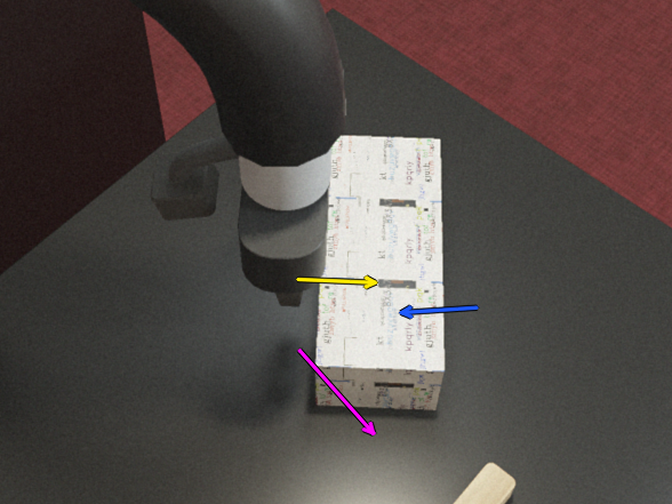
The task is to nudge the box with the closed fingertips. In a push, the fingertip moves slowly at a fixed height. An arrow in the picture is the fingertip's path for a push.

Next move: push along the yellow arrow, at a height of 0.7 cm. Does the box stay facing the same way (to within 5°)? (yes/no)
yes
